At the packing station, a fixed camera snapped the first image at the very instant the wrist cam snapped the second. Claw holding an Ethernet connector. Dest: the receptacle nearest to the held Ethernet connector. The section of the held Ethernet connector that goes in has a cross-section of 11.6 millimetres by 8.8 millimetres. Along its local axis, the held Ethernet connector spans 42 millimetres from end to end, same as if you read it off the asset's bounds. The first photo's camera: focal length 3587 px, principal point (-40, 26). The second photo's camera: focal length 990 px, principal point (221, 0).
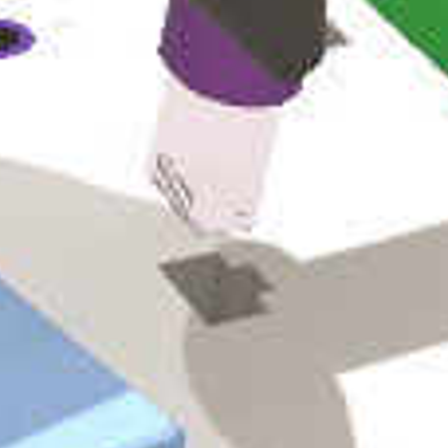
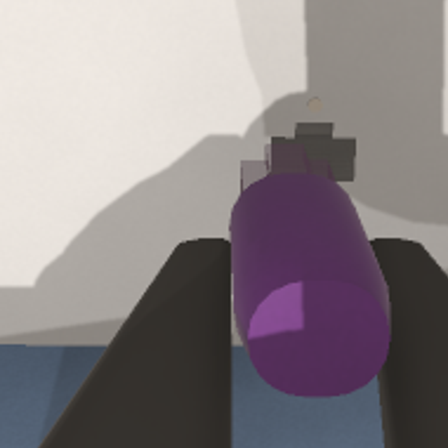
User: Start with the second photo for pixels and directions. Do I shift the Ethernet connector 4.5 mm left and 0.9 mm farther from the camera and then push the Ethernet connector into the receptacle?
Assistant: No. That move goes the wrong way. Swing the Ethernet connector's back end 2° left and 9° farther from the camera, pivoting on its tip. Shift the Ethernet connector 4.5 mm right and 0.9 mm farther from the camera. Then slide it straight in.
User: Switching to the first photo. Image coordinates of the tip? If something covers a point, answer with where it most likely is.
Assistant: (197, 204)
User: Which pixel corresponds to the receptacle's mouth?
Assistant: (213, 288)
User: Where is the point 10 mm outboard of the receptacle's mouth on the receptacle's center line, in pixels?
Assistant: (218, 203)
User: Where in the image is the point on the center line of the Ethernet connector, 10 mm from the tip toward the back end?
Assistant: (218, 117)
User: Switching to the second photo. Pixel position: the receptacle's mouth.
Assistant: (313, 159)
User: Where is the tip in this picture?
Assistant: (283, 183)
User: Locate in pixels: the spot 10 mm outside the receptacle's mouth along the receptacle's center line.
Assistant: (319, 195)
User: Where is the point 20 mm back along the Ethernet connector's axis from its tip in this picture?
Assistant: (297, 242)
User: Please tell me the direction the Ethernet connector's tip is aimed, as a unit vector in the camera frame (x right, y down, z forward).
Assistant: [-0.01, -0.15, 0.99]
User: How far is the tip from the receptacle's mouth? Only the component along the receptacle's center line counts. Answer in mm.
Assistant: 7.1 mm
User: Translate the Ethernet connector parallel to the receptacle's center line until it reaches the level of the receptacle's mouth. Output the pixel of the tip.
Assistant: (280, 158)
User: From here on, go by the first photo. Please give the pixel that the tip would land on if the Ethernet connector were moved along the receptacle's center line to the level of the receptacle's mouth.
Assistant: (194, 264)
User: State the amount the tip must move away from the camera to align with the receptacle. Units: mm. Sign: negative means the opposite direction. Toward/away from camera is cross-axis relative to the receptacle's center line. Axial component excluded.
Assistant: -4.1
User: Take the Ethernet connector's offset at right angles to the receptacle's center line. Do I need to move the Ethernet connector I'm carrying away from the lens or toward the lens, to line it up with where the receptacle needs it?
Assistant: I need to move it toward the lens.
